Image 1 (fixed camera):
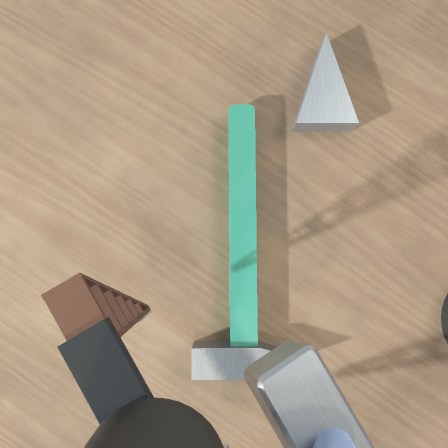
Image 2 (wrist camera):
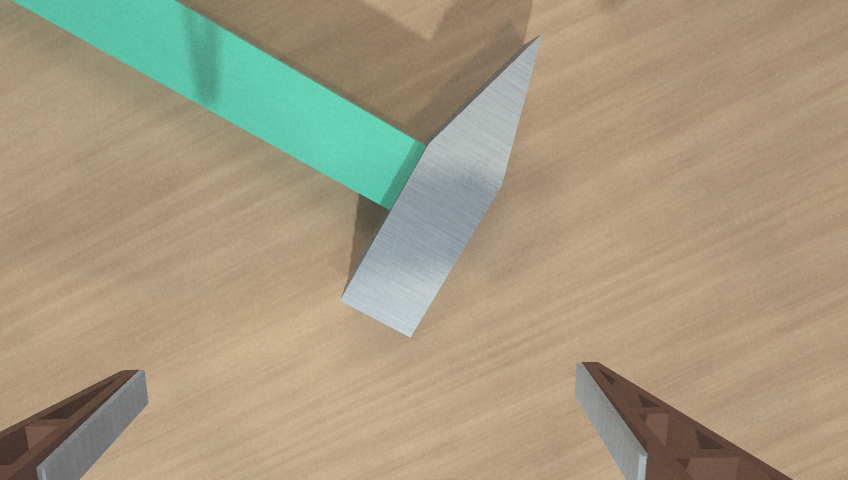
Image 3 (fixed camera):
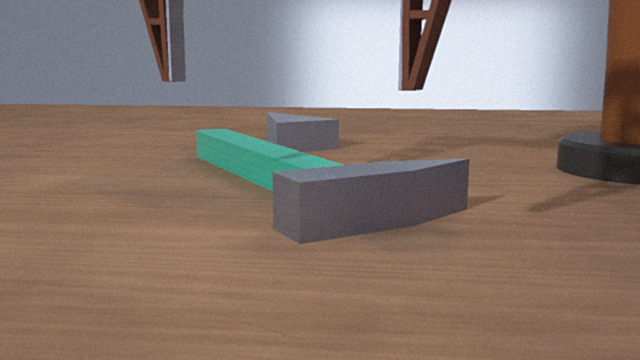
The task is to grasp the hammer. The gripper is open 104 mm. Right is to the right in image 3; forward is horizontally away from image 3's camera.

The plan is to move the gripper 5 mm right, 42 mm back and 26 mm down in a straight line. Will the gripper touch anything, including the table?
No.
